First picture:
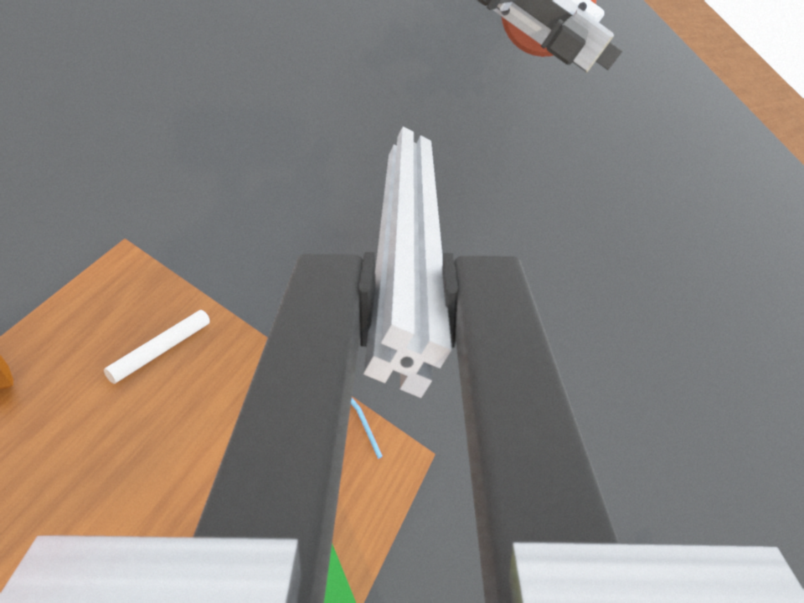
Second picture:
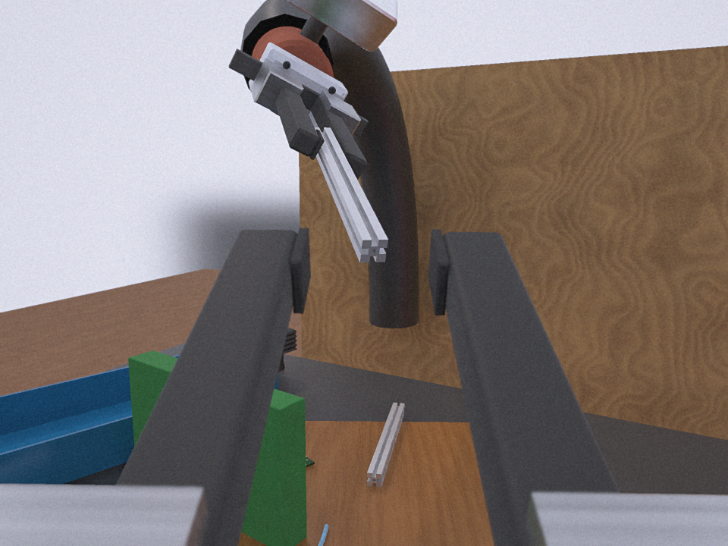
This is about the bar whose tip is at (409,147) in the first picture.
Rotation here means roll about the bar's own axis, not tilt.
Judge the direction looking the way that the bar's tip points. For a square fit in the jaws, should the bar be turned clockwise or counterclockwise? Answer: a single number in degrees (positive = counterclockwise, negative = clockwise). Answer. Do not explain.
26
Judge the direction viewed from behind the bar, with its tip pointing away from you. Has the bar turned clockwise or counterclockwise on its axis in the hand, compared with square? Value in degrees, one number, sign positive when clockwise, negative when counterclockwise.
26
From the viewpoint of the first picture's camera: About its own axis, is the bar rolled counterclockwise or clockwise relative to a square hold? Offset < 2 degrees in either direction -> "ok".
clockwise
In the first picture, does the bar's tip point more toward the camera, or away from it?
away
